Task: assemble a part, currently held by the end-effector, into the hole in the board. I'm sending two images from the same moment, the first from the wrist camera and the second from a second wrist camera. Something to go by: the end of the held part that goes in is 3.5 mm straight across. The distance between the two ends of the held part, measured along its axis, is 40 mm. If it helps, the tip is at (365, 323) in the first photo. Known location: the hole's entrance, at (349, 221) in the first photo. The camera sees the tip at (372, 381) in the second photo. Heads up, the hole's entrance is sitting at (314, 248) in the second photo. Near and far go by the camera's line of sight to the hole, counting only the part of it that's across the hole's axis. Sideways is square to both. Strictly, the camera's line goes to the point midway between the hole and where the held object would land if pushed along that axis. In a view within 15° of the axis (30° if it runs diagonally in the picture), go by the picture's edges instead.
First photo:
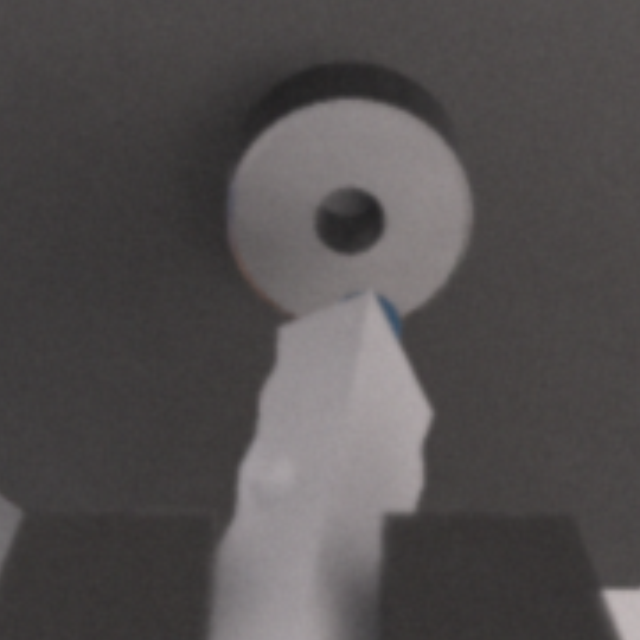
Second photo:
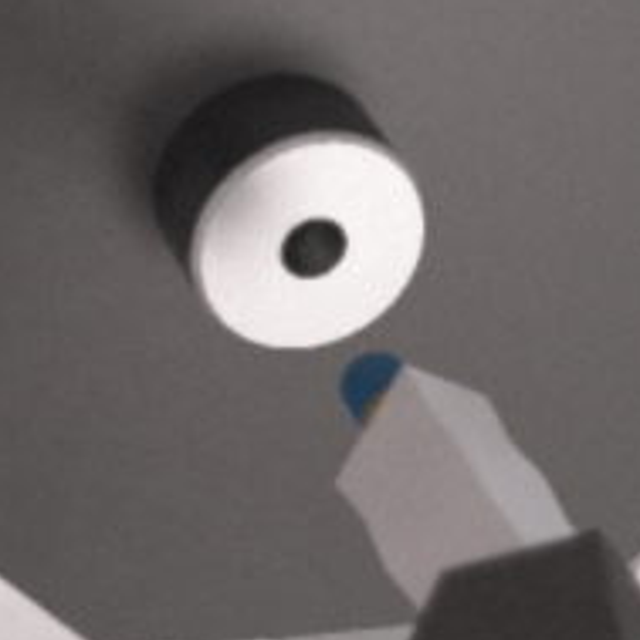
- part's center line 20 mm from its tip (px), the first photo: (328, 507)
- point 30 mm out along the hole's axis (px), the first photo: (360, 479)
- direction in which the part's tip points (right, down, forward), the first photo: [0.08, -0.49, 0.87]
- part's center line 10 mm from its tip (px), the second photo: (440, 485)
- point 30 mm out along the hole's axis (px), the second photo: (551, 600)
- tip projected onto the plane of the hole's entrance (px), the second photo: (300, 271)
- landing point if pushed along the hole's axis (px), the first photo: (361, 245)
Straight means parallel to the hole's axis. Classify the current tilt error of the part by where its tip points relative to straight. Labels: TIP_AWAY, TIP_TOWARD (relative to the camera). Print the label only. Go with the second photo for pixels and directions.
TIP_AWAY
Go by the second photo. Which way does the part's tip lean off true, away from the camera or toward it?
Away
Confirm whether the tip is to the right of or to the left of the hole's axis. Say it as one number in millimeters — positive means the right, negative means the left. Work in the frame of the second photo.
-1
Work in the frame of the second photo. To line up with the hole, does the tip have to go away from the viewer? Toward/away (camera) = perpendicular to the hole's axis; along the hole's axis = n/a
no
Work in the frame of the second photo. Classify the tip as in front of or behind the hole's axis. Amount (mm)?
1 mm behind
